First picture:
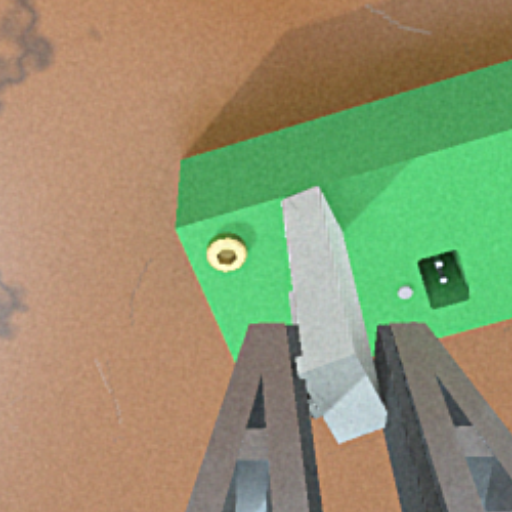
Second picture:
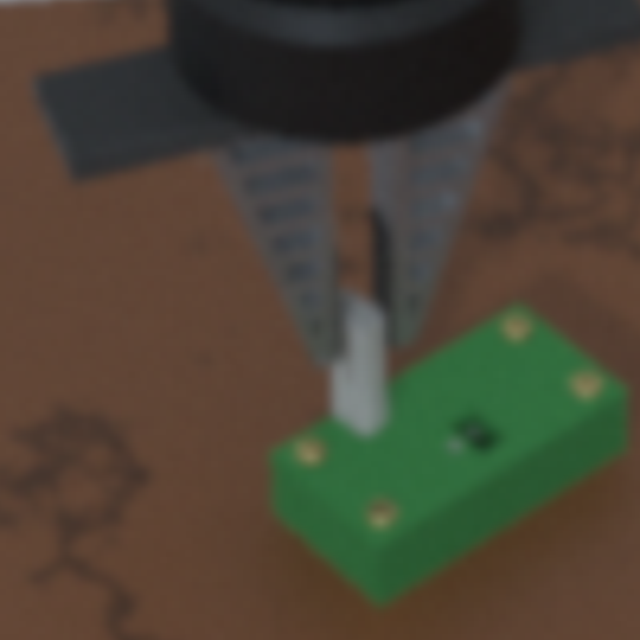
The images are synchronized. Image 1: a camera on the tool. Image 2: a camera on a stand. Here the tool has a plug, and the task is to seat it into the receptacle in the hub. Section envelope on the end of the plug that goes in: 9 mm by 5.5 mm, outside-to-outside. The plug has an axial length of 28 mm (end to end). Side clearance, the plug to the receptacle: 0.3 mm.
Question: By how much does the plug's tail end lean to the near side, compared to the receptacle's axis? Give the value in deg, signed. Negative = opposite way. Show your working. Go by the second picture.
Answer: If it were straight, the plug would be seen about 44° from end-on
It's seen about 44° from end-on
Its tail end leans 44 - 44 = 0°
Answer: 0

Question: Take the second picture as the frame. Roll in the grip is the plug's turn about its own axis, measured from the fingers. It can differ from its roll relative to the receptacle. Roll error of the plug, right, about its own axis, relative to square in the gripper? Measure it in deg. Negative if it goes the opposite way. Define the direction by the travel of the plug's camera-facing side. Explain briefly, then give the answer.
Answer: Across its tip, its midline runs from (350, 427) to (370, 411)
Square in the fingers, that would run from (346, 423) to (374, 415)
So it's rolled about 26° right
Answer: 26

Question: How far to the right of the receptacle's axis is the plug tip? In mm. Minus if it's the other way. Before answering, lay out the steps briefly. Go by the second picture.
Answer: Tip at (360, 419), receptacle at (478, 431)
Gap along the axis ≈ 0.2 mm
Pushed straight in, it lands at (360, 419)
Its miss has a component of 117.7 px left
Scale that way ≈ 5.38 px/mm
Offset = 117.7 / 5.38 = 21.9 mm
Answer: -21.9

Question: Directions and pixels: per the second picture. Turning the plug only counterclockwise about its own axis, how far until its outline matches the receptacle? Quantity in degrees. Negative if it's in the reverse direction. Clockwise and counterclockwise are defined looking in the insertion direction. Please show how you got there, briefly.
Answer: Across its tip, its midline runs from (350, 427) to (370, 411)
Matched to the receptacle, that would run from (348, 426) to (371, 412)
So it's rolled about 7° counterclockwise
Answer: -7

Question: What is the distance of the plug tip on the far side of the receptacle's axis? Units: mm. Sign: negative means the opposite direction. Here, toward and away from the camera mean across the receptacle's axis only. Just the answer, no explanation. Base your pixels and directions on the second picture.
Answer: 4.0

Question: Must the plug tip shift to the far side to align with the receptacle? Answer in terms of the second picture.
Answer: no

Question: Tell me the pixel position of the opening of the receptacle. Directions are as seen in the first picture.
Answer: (444, 280)

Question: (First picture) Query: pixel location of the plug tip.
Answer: (312, 216)

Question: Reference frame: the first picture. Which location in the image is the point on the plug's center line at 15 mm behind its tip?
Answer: (327, 299)

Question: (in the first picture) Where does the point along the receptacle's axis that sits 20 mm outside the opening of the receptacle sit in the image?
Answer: (493, 403)

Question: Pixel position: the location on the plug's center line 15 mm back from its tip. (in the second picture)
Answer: (357, 362)

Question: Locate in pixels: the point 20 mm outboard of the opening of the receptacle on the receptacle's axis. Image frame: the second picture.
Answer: (477, 355)

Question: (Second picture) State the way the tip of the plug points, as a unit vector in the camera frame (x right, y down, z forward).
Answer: [-0.02, 0.69, 0.72]

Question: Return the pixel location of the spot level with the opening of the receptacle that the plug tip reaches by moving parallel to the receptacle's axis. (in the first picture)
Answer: (312, 216)

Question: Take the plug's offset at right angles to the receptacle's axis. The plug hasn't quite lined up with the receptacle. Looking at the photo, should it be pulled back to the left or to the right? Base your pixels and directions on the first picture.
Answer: It should be pulled back to the right.

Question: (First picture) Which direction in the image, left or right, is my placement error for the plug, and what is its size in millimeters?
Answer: Left, 14.9 mm
